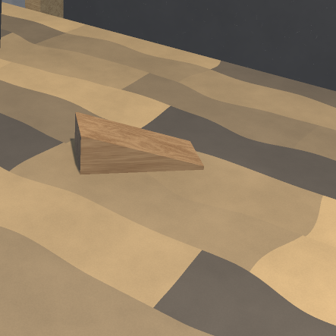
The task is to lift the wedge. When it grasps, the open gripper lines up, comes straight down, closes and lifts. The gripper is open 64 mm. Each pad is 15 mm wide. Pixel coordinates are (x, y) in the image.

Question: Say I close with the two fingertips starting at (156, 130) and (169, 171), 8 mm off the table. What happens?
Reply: It's held firmly, and lifts cleanly.
